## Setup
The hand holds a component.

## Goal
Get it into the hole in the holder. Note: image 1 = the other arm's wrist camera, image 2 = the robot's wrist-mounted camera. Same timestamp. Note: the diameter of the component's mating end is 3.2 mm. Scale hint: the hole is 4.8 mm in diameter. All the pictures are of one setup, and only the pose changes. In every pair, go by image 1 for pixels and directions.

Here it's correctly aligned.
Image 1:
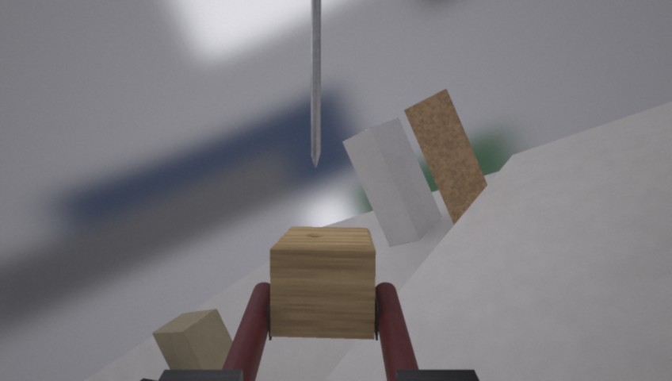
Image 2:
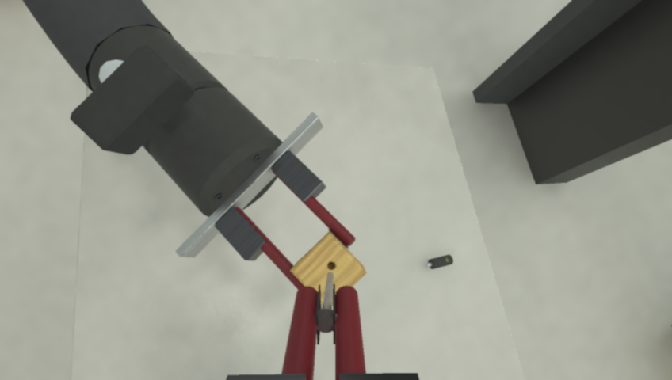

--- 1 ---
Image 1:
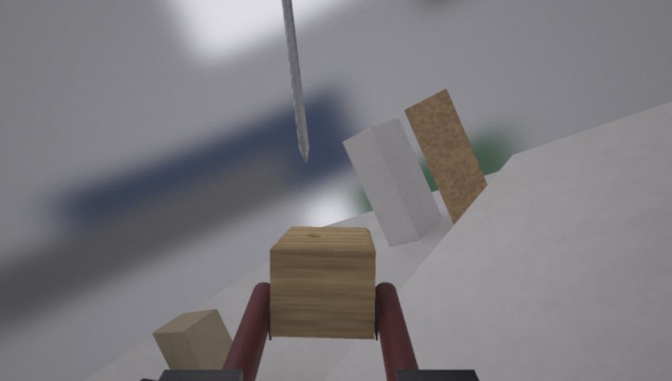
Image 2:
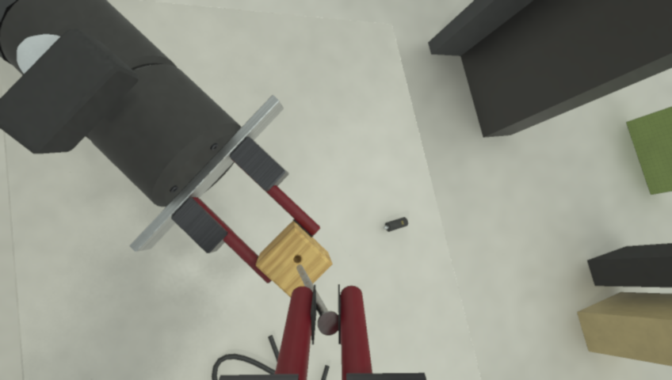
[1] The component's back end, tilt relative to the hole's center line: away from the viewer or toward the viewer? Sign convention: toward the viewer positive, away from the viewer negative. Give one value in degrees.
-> -1.8

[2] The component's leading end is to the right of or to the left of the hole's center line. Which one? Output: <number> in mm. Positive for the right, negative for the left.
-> -3.0

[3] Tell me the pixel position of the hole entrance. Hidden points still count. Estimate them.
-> (315, 235)

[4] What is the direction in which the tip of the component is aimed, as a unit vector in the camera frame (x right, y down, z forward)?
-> [0.11, 0.99, 0.05]

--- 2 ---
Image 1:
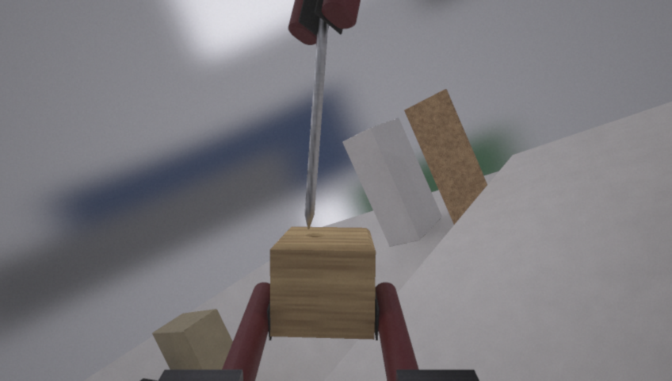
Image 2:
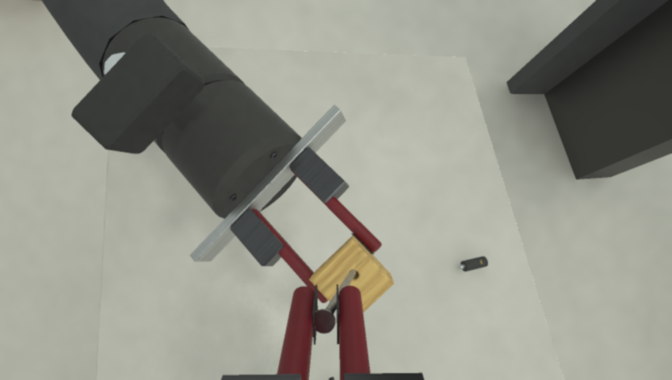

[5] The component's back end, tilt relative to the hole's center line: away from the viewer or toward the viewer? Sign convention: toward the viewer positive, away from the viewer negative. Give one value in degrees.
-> +3.3

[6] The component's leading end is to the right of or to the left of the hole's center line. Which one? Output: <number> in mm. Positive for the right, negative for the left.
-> -2.2

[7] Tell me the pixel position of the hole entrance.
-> (315, 235)

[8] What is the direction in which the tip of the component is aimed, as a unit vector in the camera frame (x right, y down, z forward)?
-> [-0.08, 0.99, 0.13]

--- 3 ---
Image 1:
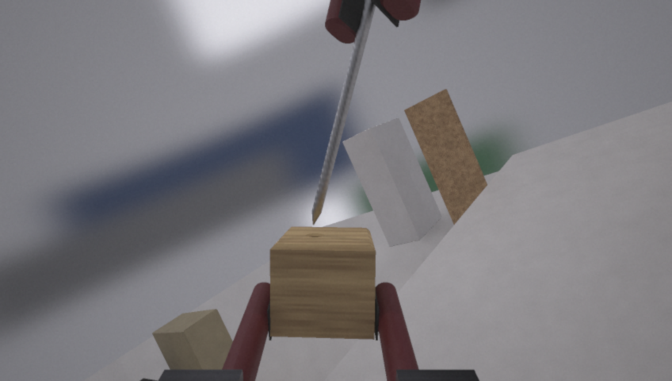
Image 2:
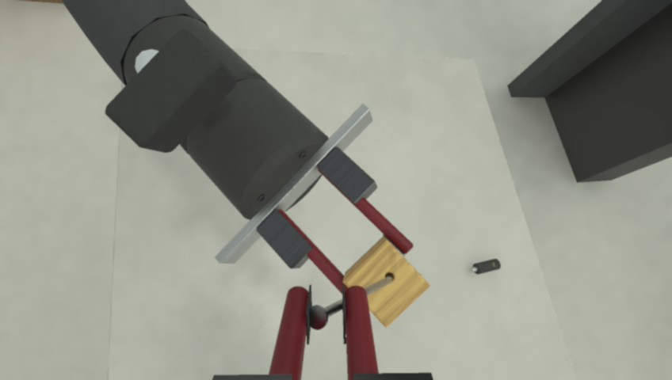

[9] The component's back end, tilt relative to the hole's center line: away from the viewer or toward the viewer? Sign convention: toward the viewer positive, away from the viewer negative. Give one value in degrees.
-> +17.7

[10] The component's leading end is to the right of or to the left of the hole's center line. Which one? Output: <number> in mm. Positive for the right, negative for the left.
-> -0.6

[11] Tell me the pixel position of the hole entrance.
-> (315, 235)

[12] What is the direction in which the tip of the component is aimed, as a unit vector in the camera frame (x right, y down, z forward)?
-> [-0.25, 0.90, 0.35]
